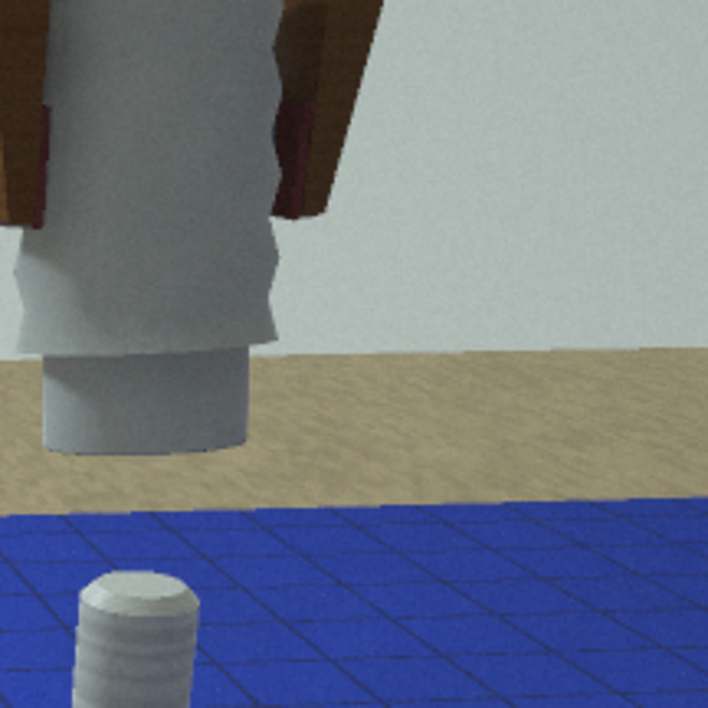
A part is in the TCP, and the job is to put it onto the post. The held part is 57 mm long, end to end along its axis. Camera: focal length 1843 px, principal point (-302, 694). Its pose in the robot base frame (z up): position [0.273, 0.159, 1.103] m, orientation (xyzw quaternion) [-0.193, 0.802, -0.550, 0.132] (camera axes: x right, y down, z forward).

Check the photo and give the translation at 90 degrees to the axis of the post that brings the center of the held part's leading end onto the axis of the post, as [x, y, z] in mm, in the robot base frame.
[-0.6, -2.9, 0.0]
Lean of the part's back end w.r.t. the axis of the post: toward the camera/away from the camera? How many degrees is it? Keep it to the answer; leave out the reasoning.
away, 6°
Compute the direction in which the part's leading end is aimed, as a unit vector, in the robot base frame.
[-0.11, 0.08, -0.99]
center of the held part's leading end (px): (144, 443)
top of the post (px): (141, 584)
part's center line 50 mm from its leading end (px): (144, 37)
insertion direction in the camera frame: [0.00, 0.93, 0.36]
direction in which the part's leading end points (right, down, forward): [0.06, 0.97, 0.24]
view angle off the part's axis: 83°
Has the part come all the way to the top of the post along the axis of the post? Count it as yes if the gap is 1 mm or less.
no
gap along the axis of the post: 19.9 mm
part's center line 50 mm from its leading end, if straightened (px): (180, 34)
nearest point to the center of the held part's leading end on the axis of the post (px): (154, 439)
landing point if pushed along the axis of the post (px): (131, 589)
